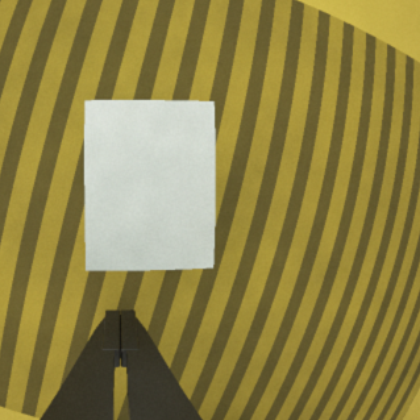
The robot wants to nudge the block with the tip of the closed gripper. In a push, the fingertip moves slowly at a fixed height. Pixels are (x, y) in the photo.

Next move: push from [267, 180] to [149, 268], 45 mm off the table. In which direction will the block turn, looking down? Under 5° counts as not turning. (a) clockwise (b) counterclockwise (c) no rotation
a
